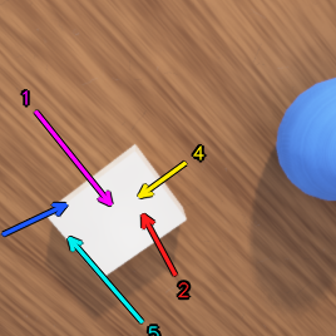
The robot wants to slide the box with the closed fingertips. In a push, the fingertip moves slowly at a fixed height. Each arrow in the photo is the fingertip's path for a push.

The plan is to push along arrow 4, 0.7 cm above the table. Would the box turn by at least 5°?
No
